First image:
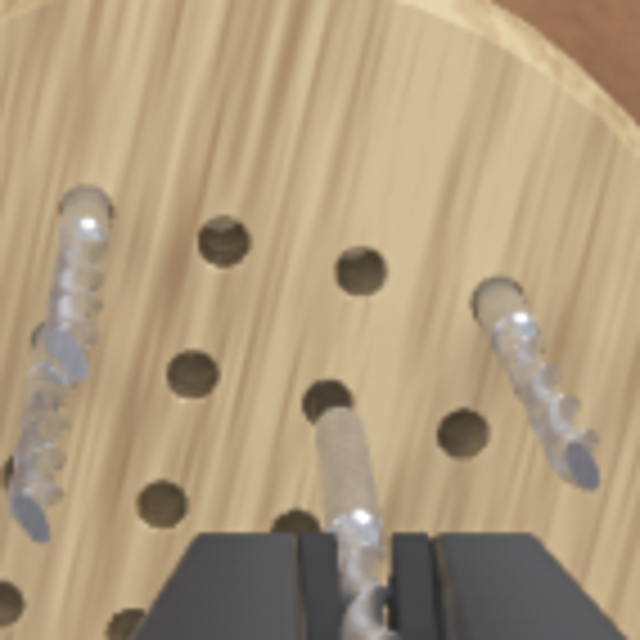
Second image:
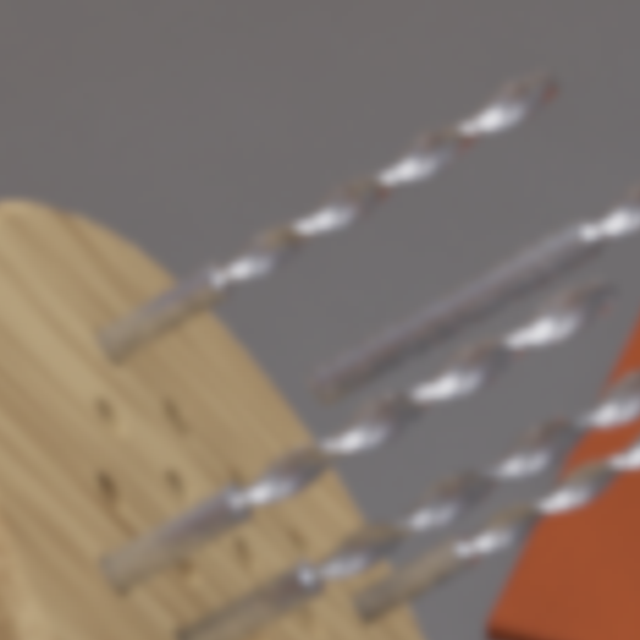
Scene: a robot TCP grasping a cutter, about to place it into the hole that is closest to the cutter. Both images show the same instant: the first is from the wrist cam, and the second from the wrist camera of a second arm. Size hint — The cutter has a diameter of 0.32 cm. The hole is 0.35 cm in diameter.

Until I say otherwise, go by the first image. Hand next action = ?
Move the cutter 2.0 mm toward the bottom of the picture. Then push it straight in.
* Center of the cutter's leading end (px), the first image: [339, 430]
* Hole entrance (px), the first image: [328, 405]
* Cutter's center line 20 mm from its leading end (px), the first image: [352, 514]
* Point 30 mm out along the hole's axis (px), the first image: [355, 526]
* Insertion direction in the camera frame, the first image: [0.02, -0.25, 0.97]
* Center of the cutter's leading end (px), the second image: [317, 390]
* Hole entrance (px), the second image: [180, 487]
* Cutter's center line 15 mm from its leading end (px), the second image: [476, 300]
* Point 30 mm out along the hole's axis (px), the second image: [490, 307]
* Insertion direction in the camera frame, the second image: [-0.84, 0.50, 0.22]
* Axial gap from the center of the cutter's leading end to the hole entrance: 14.8 mm
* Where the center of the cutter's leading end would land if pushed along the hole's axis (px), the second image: [166, 478]
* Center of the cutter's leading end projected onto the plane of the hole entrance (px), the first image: [327, 377]
